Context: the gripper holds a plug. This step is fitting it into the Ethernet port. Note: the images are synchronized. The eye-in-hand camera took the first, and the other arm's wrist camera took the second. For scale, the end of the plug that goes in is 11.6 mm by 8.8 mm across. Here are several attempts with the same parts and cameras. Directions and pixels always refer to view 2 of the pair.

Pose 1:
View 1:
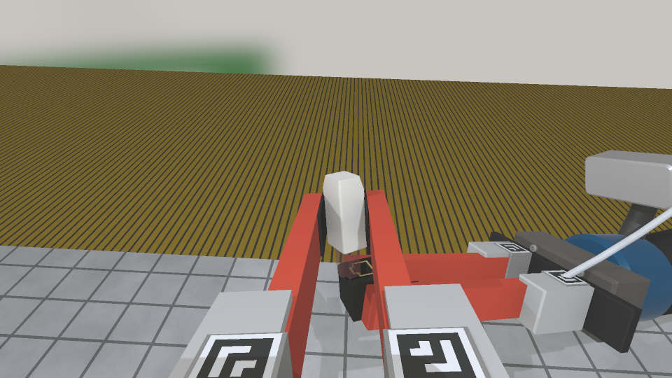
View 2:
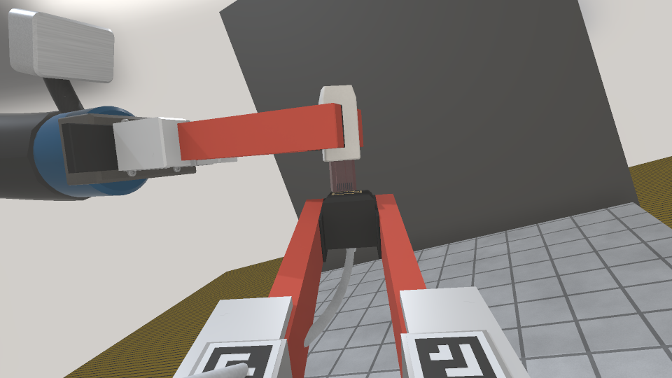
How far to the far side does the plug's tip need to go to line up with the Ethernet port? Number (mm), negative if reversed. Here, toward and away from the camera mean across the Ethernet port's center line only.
-8.3
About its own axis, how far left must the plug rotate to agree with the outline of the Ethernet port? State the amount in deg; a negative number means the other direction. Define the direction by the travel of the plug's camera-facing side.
+13
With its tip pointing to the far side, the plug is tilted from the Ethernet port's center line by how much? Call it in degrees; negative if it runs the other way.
0
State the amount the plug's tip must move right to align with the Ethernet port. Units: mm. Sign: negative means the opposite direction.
+1.5
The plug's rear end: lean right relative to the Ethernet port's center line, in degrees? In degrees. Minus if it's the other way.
0
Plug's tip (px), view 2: (343, 190)
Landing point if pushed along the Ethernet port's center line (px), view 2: (343, 191)
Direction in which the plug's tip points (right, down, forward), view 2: [0.08, 0.99, 0.08]
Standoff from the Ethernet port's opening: 0.3 mm

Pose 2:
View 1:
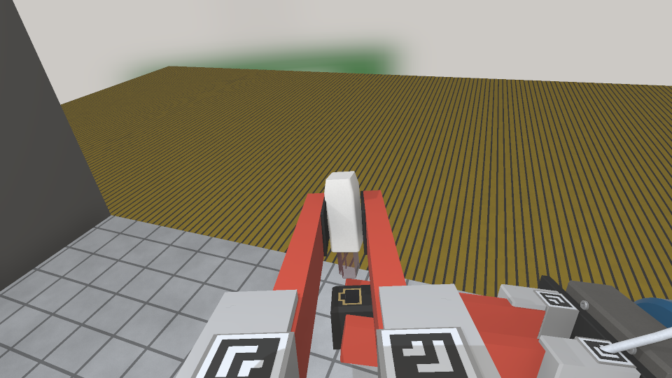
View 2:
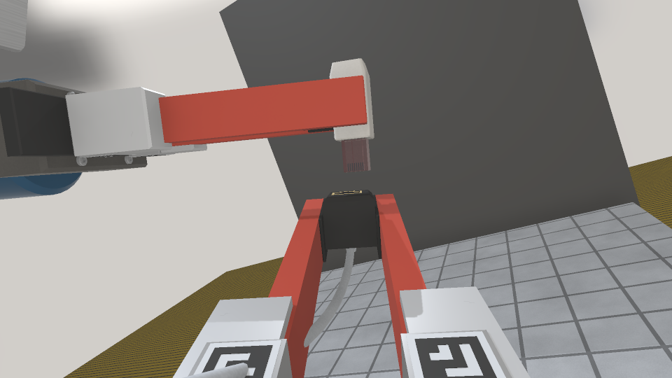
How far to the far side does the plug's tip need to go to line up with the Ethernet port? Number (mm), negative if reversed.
+0.3
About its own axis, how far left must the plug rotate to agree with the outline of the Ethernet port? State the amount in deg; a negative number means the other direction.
-11
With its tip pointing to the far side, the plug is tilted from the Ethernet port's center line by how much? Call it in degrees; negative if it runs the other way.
-3
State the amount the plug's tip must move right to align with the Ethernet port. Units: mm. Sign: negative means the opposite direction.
-5.6
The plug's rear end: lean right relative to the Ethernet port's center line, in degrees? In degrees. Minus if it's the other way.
0
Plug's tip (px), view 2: (357, 171)
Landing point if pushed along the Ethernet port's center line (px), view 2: (358, 192)
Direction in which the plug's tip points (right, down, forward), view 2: [0.08, 1.00, 0.04]
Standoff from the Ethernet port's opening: 9.7 mm

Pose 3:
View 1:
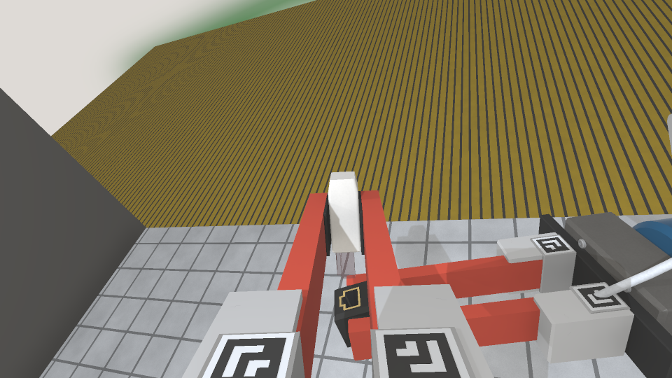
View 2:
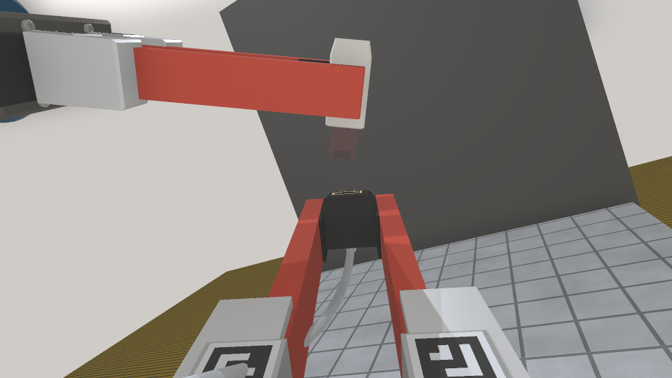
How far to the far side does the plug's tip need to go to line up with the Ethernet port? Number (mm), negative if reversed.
+4.2
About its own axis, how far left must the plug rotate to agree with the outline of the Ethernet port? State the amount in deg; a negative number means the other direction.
0
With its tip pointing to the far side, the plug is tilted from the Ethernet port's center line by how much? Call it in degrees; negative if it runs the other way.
+17
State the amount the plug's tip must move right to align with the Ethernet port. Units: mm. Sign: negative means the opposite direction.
+1.0
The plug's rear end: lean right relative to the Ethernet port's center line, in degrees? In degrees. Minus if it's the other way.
+9
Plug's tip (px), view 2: (342, 156)
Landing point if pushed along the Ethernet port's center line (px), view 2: (344, 193)
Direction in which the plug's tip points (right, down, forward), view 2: [-0.08, 0.92, 0.37]
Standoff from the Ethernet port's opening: 17.1 mm

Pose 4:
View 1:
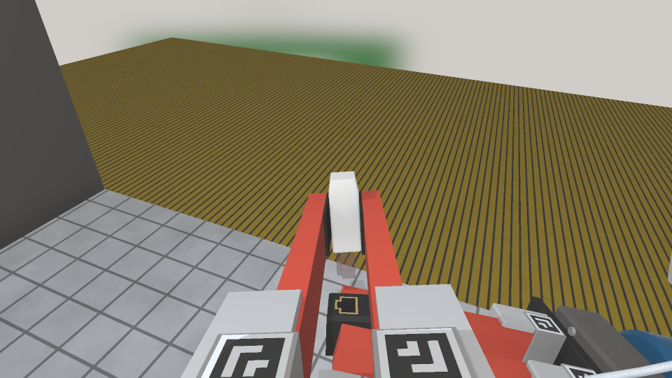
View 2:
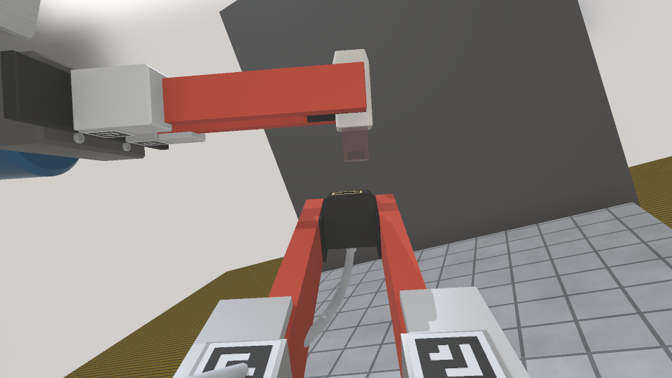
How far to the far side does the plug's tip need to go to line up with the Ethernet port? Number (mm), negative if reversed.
-0.6
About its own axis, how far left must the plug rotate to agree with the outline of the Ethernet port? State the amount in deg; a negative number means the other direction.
+2
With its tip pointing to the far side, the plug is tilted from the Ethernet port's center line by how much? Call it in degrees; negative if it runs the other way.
-5
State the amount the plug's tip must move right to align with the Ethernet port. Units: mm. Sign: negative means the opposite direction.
-5.5
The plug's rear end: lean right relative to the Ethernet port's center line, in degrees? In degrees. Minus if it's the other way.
+1
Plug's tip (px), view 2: (356, 160)
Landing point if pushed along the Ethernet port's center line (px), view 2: (358, 191)
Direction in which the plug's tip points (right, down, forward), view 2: [0.06, 1.00, -0.01]
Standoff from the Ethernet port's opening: 14.9 mm
